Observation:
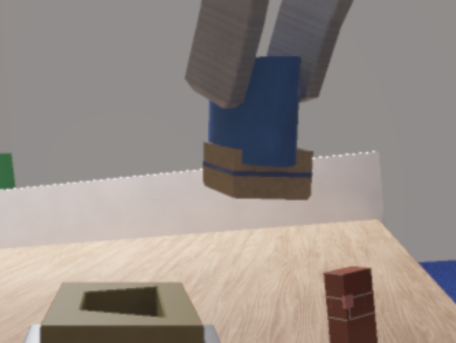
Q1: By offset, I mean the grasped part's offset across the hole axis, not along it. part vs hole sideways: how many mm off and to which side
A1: 28.8 mm, right
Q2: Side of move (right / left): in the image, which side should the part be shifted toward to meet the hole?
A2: Left
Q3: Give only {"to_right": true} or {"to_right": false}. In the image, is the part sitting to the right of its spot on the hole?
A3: {"to_right": true}
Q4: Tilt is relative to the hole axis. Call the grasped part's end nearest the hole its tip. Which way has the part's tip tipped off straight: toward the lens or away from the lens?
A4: Away from the lens, by 6°.
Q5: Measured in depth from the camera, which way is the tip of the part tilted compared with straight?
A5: Away from the camera
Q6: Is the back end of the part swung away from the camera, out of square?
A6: No
